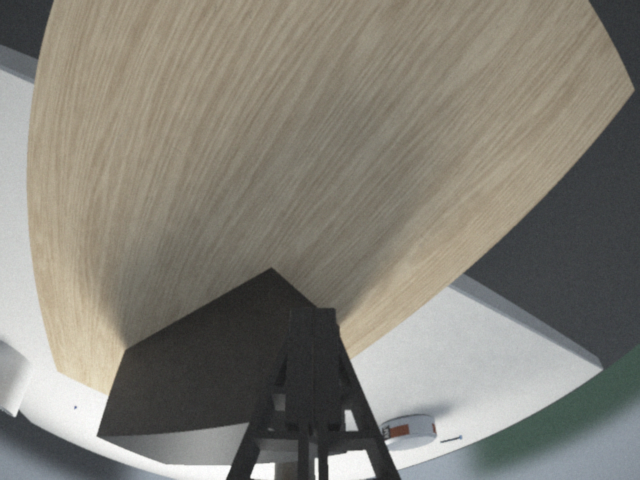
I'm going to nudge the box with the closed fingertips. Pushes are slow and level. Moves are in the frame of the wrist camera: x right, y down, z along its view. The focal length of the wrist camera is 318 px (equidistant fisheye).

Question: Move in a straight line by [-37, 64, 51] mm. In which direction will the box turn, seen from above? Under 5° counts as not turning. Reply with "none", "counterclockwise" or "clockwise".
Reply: none

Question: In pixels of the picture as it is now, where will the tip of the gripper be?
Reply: [246, 407]

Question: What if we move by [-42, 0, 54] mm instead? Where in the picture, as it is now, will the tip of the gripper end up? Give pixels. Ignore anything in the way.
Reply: [230, 290]

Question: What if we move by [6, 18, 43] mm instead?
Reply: [328, 333]

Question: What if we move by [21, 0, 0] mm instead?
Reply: [377, 318]

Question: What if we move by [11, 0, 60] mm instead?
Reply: [338, 290]
